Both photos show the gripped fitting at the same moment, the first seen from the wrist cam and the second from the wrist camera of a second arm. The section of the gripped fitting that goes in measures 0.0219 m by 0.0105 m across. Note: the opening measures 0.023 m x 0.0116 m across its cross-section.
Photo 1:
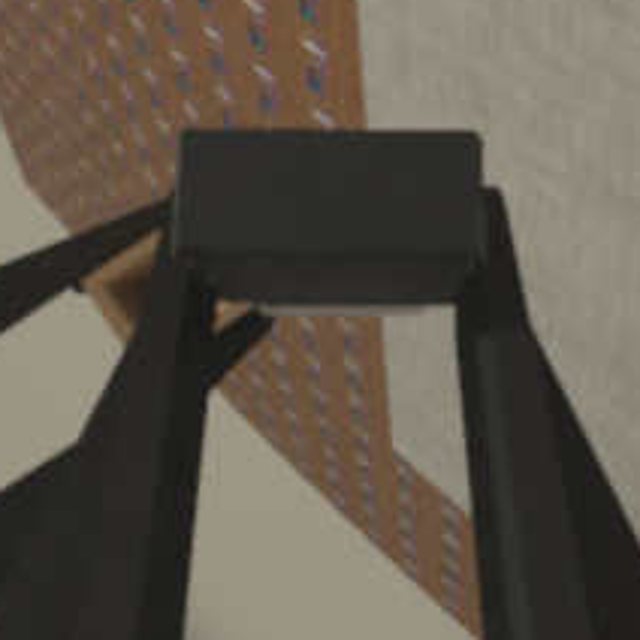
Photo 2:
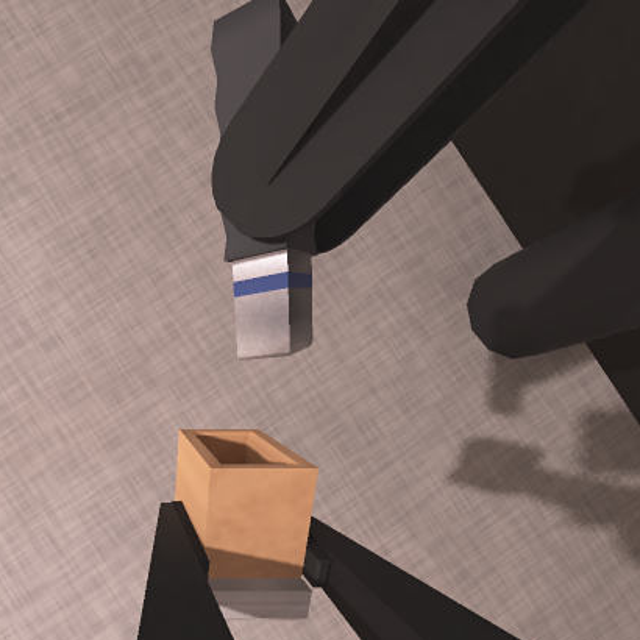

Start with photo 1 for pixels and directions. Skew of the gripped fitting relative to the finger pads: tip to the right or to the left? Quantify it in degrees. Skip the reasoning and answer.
Right, 2 degrees
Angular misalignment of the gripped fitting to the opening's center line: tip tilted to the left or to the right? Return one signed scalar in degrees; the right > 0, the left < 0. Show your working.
Tip at (343, 279)
50 mm back along its center line: (330, 209)
If it were straight, that would be at (357, 281)
The difference has a component of 27.8 px to the left
At about 10.57 px/mm, that's 27.8 / 10.57 = 2.6 mm
Its rear end leans asin(2.6 / 50) = 3° that way, so its tip points to the right
Answer: +3
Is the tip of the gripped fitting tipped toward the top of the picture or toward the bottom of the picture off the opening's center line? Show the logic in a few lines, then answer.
Tip at (343, 279)
50 mm back along its center line: (330, 209)
If it were straight, that would be at (357, 281)
The difference has a component of 71.9 px toward the top of the picture
At about 10.52 px/mm, that's 71.9 / 10.52 = 6.8 mm
Its rear end leans asin(6.8 / 50) = 8° that way, so its tip points toward the bottom of the picture
Answer: Down
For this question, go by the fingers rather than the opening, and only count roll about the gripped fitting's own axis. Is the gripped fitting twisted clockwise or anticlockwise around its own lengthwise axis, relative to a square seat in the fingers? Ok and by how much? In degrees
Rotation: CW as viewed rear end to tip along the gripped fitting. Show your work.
Across its tip, its midline runs from (268, 278) to (418, 279)
Square in the fingers, that would run from (268, 278) to (418, 279)
So it's rolled about 0°
Answer: 0 degrees
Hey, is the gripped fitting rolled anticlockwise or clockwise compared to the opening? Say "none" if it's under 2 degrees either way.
Clockwise
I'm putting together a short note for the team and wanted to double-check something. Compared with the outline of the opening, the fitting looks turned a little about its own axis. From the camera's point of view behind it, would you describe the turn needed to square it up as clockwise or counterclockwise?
Counterclockwise
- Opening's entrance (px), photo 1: (189, 278)
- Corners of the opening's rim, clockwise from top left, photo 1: (108, 287), (229, 205), (272, 268), (149, 350)
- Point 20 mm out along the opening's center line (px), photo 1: (173, 278)
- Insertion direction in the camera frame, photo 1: [-0.05, 0.20, 0.98]
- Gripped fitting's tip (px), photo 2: (277, 352)
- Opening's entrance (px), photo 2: (238, 445)
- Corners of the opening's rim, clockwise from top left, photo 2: (196, 432), (248, 432), (291, 462), (224, 462)
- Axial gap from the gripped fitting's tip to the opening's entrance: 16.5 mm
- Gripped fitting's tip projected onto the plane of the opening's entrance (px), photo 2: (268, 424)
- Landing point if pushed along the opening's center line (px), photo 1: (340, 278)
